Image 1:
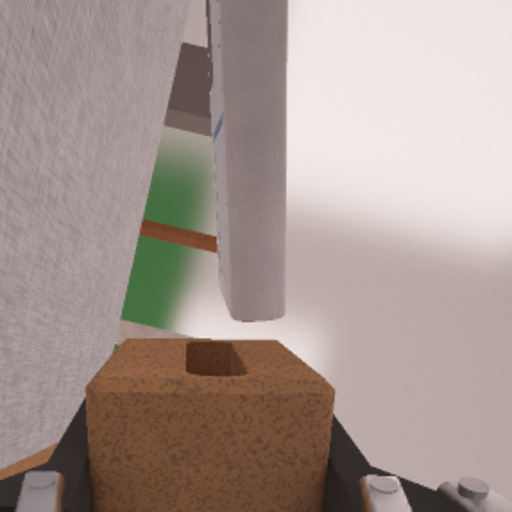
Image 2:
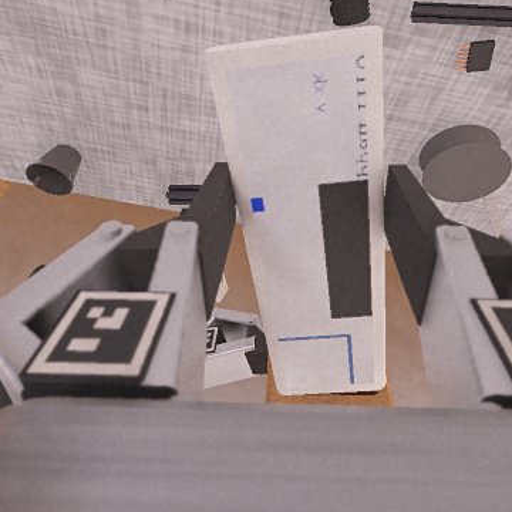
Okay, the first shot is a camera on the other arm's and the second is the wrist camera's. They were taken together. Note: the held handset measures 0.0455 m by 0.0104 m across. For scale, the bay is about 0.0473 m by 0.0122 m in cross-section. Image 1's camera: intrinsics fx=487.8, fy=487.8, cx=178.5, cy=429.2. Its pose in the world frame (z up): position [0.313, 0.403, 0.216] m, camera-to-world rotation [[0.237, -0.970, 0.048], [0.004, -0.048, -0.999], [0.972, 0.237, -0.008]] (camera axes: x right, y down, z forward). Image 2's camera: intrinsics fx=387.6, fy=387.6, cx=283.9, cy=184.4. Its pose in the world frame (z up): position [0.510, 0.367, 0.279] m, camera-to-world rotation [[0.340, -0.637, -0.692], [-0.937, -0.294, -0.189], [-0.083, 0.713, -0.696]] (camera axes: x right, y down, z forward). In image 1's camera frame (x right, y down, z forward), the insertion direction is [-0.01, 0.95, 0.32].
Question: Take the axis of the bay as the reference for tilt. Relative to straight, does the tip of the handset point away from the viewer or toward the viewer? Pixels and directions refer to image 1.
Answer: away
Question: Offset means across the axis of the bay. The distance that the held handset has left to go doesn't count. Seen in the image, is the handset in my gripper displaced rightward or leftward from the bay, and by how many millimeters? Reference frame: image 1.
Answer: Rightward, 8 mm
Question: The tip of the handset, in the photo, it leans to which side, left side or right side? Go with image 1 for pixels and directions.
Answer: right
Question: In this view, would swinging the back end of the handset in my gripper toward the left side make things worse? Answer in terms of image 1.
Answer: Yes
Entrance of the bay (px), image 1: (212, 354)
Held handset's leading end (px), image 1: (247, 298)
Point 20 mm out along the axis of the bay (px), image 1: (214, 264)
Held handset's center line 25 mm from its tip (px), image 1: (244, 175)
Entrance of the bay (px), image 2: (327, 381)
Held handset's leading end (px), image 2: (330, 381)
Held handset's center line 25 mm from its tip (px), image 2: (325, 340)
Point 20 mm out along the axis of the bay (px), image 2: (330, 354)
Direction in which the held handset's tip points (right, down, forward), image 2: [0.13, 0.88, 0.46]
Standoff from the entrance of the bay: 13 mm
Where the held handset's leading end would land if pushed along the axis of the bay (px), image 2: (328, 397)
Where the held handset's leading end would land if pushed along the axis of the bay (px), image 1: (244, 354)
